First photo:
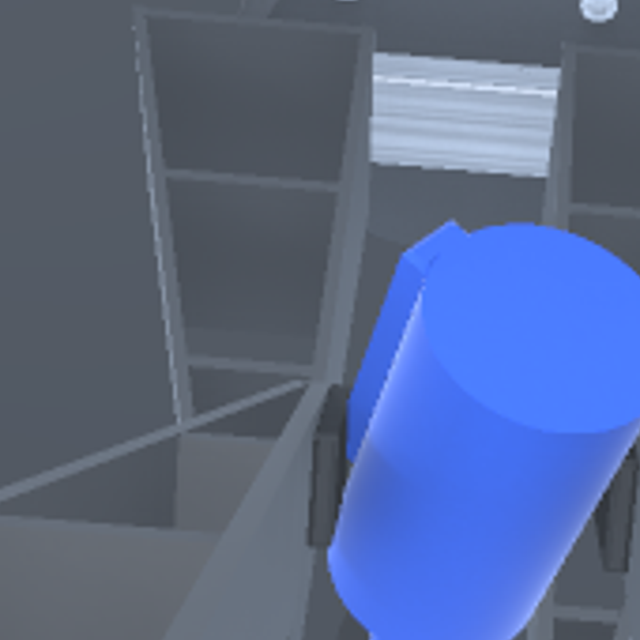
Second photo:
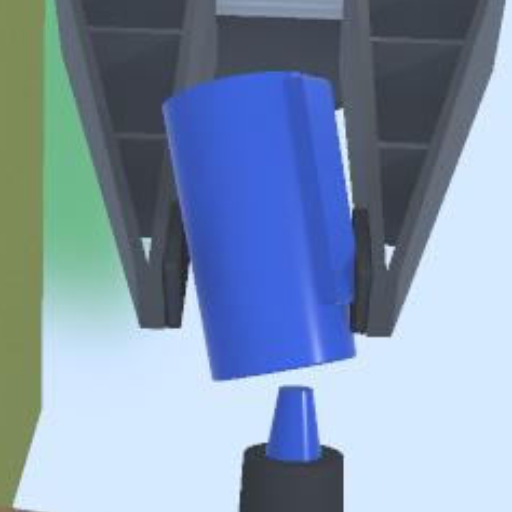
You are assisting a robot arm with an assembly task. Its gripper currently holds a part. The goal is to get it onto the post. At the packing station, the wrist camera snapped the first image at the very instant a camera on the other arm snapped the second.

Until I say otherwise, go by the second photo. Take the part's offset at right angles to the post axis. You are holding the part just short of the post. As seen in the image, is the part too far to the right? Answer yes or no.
No
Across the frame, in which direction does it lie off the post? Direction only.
left
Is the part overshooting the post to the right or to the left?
left
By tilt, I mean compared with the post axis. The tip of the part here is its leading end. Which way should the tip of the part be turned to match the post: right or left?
Left
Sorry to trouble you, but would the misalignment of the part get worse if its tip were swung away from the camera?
No
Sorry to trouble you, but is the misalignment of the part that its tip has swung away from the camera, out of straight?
No
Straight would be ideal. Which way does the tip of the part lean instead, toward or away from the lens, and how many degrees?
Toward the lens, 9.1°
